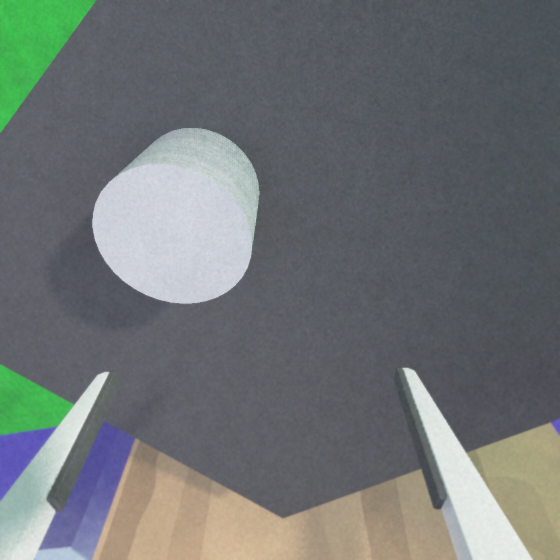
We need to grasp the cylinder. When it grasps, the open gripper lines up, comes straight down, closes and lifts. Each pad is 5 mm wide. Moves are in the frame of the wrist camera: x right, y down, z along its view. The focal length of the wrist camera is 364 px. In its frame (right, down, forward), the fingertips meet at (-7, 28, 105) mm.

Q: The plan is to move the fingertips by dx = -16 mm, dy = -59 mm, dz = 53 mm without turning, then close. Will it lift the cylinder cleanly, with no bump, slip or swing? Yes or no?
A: No

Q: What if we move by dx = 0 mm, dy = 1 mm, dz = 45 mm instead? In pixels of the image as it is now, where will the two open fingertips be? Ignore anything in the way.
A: (166, 349) and (359, 346)

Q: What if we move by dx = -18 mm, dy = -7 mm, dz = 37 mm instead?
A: (115, 333) and (319, 330)

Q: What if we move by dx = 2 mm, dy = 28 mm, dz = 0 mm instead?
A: (124, 472) and (400, 470)

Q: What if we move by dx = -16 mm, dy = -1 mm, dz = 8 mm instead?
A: (77, 368) and (333, 364)
